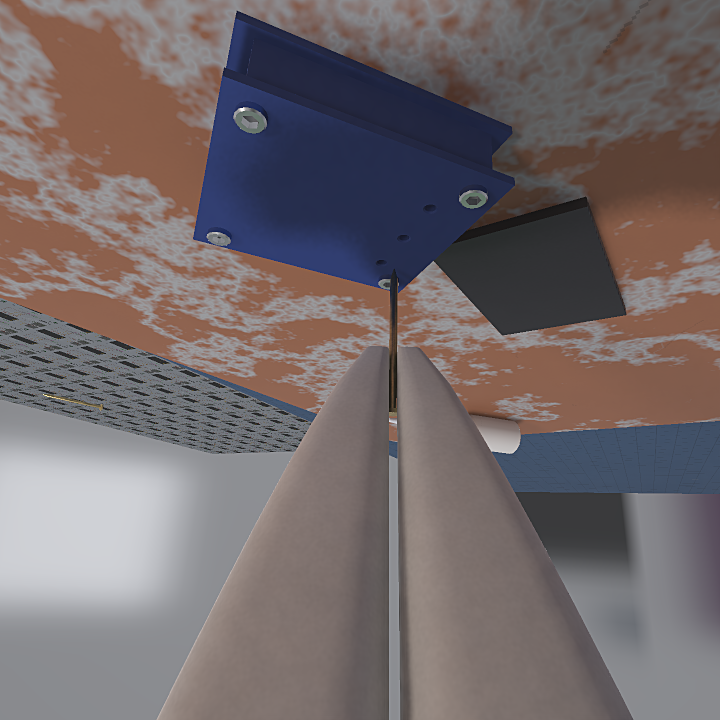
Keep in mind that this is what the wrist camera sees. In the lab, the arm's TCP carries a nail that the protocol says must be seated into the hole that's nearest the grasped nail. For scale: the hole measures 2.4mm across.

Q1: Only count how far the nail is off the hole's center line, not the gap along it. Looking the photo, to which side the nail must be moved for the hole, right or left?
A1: Left
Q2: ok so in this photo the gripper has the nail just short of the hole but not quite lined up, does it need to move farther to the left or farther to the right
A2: farther to the left
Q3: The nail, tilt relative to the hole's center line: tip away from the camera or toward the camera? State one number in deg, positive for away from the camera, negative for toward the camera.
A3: -1.6
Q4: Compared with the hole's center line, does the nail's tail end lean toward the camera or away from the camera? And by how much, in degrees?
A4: Away, 1.6°
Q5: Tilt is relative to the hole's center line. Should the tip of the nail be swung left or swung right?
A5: It should be swung right.
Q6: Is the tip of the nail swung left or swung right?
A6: It's swung left.
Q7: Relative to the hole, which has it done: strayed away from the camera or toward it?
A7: away
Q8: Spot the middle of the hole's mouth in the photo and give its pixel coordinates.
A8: (381, 263)
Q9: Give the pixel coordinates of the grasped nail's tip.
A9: (394, 269)
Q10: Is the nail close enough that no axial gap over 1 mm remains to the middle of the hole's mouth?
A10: Yes
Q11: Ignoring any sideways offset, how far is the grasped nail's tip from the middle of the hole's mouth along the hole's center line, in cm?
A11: 0.0 cm
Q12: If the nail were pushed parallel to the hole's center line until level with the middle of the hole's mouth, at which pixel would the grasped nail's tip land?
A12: (394, 268)
